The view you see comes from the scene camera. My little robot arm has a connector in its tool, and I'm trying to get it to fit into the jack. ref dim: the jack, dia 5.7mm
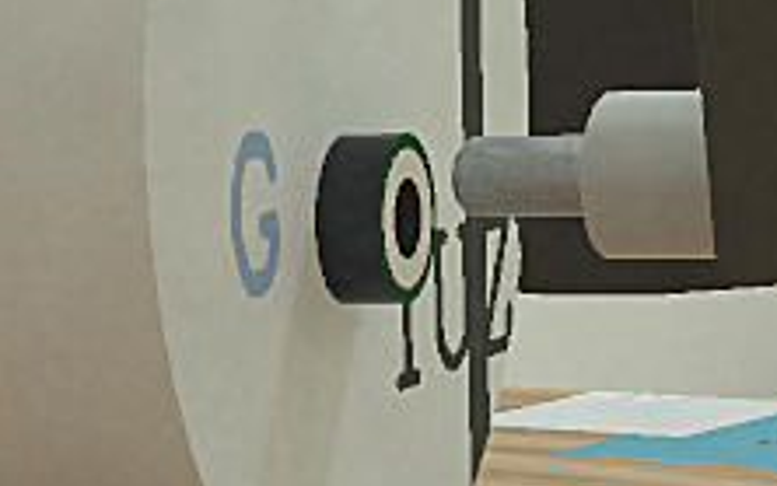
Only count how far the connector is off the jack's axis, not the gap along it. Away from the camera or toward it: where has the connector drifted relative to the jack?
Toward it

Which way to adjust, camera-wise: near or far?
Far.

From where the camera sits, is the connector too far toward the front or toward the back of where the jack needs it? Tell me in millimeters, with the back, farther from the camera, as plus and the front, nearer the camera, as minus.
-2.3 mm

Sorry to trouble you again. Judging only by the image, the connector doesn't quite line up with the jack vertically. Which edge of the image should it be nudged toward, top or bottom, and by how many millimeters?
Bottom, 2.8 mm

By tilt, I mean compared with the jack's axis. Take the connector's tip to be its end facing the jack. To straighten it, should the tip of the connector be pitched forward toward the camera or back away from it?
The tip should be pitched forward toward the camera.

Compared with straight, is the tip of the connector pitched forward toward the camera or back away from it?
The tip is pitched back away from the camera.

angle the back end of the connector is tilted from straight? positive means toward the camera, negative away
+4°
